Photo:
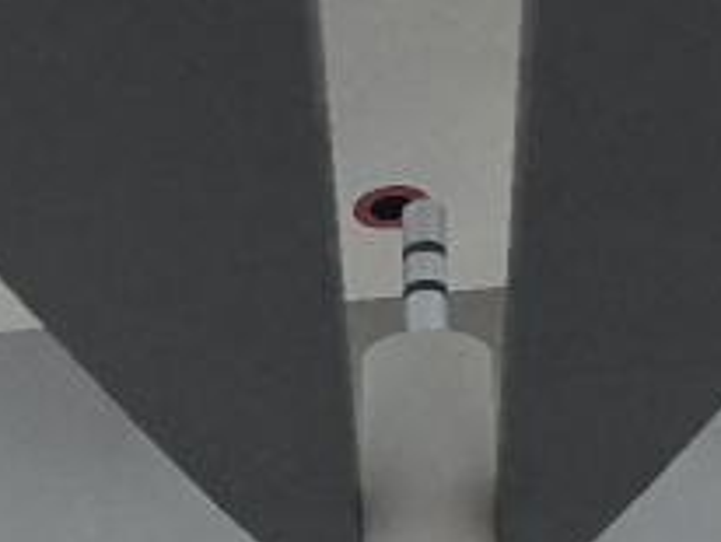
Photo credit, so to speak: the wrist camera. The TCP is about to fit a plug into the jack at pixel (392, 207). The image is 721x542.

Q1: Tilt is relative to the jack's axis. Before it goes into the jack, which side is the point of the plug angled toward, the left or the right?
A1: It's angled toward the right.
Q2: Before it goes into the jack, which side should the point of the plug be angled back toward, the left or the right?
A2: It should be angled back toward the left.
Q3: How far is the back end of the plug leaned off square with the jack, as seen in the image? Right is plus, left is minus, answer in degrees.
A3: -3.0°
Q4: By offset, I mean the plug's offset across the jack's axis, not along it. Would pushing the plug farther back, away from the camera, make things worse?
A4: No
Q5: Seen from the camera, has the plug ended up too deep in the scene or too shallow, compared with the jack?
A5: Too shallow
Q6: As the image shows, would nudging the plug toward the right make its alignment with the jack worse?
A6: Yes
